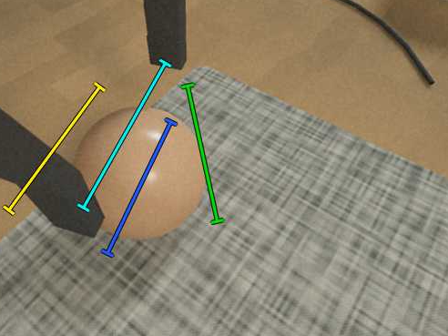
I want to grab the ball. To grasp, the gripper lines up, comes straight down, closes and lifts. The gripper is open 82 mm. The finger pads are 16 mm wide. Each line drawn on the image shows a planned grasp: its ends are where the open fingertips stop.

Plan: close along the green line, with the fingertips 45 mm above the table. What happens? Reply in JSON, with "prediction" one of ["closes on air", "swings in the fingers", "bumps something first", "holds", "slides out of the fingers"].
{"prediction": "slides out of the fingers"}
